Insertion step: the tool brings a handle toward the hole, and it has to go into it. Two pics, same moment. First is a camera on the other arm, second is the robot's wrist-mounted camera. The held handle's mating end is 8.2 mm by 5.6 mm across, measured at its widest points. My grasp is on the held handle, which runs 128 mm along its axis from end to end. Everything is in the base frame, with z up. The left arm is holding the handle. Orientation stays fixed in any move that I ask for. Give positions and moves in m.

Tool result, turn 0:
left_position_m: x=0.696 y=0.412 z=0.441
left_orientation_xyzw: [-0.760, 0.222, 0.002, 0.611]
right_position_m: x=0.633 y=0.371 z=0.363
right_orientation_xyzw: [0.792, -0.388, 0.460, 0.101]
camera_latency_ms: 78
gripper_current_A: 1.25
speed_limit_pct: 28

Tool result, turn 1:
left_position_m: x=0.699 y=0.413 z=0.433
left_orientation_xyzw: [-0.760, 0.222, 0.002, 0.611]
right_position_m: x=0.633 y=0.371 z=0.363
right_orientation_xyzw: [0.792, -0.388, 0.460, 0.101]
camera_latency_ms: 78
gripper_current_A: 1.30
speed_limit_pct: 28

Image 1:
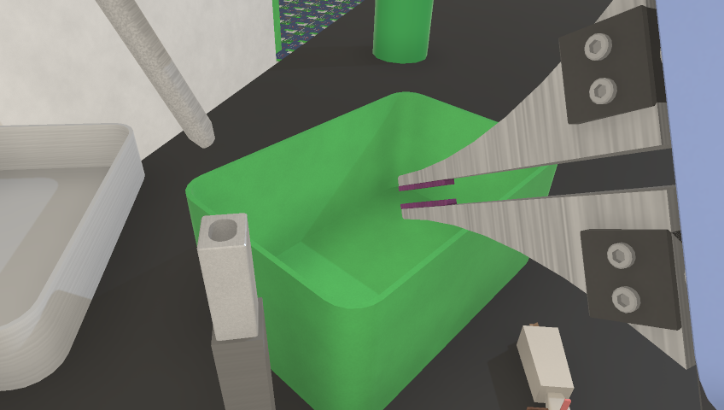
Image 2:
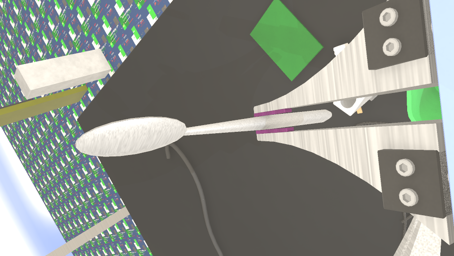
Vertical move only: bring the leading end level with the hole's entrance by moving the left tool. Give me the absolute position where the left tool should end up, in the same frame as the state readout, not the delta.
x=0.699 y=0.413 z=0.404

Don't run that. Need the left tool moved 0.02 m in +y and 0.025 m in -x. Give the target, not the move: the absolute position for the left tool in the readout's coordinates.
x=0.674 y=0.433 z=0.433
